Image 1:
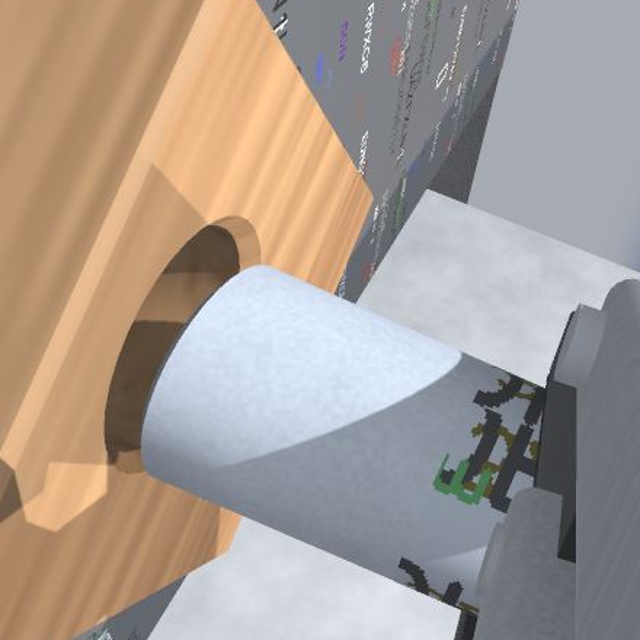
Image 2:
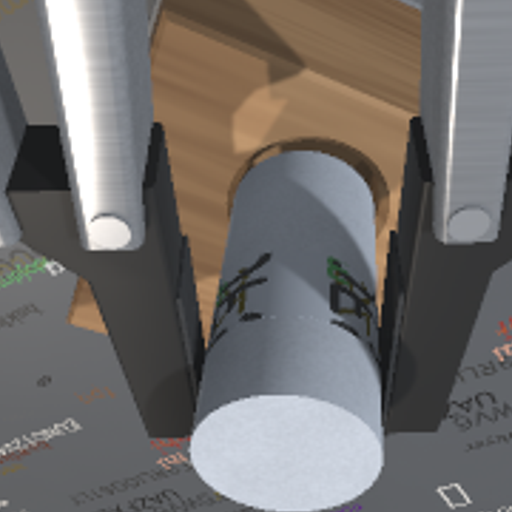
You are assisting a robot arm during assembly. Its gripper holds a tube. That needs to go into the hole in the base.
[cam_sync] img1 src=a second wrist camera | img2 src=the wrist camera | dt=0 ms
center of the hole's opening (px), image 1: [193, 344]
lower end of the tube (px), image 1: [211, 367]
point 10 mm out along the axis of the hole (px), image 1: [275, 374]
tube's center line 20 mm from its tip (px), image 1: [370, 437]
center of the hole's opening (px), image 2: [308, 208]
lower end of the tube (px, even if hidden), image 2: [303, 210]
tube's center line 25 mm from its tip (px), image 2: [297, 296]
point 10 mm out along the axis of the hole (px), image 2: [308, 241]
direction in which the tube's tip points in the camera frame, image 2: [0.06, -0.73, 0.68]
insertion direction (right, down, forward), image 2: [0.02, -0.76, 0.64]
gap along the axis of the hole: 3 mm
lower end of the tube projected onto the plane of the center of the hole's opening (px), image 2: [303, 199]
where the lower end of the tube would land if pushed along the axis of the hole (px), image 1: [182, 356]
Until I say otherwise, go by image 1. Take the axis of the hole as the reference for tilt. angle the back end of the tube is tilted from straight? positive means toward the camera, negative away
+2°
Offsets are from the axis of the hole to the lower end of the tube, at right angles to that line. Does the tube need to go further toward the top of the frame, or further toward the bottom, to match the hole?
Further toward the top
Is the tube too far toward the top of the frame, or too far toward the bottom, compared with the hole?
Too far toward the bottom
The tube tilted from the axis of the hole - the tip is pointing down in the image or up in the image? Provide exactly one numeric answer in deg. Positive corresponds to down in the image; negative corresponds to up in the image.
-3
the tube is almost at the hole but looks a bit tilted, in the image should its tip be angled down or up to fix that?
its tip should be angled down.
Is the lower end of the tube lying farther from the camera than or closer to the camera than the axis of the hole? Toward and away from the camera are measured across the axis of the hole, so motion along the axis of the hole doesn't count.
closer
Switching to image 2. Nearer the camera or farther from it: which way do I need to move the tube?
Farther from it.
